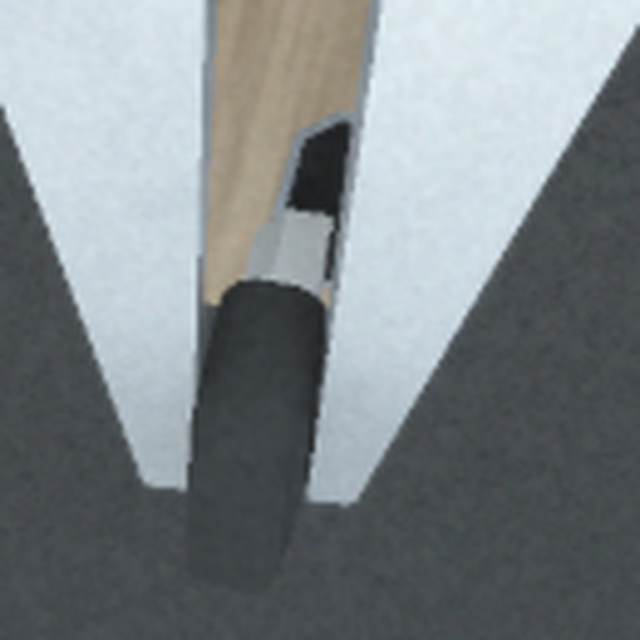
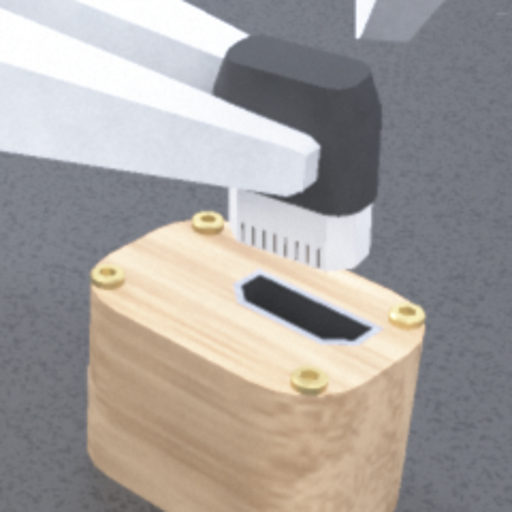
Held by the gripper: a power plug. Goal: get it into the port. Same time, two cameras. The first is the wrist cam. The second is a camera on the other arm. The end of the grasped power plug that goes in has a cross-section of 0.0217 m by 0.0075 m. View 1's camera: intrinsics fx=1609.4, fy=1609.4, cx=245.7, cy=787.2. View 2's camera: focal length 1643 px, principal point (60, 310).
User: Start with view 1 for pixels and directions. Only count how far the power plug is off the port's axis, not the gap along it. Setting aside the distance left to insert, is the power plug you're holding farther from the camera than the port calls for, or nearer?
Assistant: Nearer
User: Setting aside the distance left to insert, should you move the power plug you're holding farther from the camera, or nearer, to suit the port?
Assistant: Farther
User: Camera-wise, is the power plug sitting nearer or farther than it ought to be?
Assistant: nearer
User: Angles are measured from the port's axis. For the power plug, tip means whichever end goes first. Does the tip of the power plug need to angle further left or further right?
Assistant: Further left
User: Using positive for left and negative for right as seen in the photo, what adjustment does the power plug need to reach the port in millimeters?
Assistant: -3 mm
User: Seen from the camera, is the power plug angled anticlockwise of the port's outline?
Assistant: Yes
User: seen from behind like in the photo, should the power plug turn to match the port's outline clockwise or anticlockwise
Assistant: clockwise
